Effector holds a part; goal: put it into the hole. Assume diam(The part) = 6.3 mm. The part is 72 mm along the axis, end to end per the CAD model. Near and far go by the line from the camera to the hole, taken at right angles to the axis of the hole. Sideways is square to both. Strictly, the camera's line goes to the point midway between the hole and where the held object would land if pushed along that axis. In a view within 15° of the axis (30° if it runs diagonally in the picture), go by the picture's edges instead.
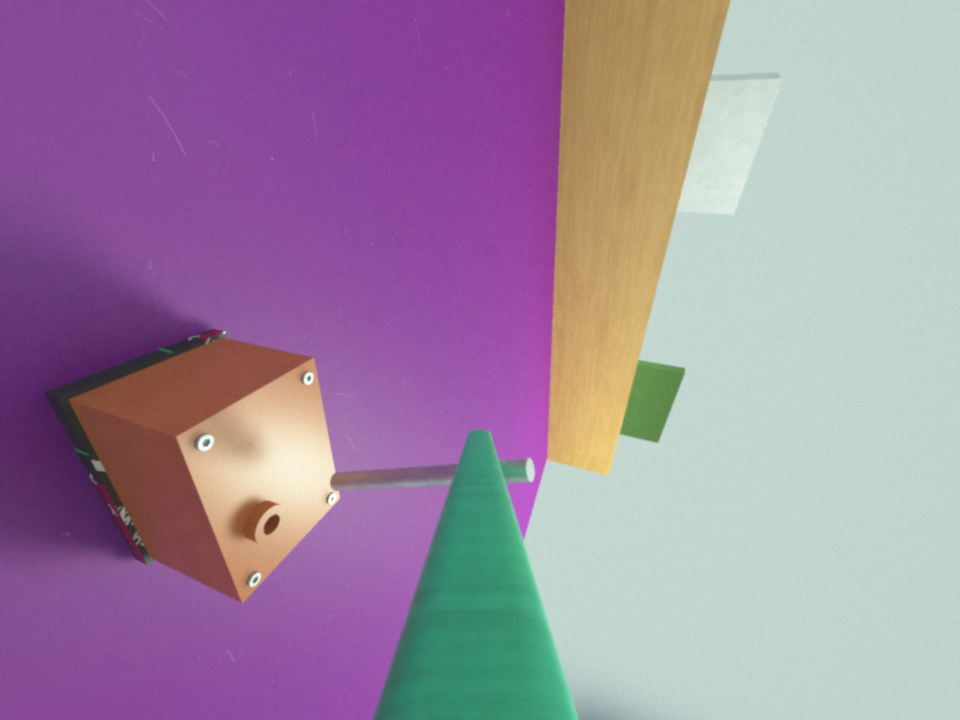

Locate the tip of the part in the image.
[336, 481]

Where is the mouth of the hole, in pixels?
[271, 524]

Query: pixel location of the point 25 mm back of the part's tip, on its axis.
[393, 478]

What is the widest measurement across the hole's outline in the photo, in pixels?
24

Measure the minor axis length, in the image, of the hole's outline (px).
12

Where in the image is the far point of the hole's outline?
[277, 526]

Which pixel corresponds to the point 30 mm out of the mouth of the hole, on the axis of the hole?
[346, 554]

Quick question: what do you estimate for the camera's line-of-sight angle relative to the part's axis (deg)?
44

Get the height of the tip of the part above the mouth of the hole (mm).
12.3

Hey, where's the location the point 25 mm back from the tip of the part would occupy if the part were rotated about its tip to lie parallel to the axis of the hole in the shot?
[398, 502]

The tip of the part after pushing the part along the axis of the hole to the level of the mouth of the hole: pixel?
[309, 472]

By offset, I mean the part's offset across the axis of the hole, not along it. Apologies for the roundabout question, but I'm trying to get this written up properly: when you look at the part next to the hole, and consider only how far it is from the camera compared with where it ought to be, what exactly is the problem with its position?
It's too far from the camera

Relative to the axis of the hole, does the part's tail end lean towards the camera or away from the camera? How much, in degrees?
17 deg towards

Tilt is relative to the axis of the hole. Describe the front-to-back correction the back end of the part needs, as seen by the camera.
Leaning away from the camera
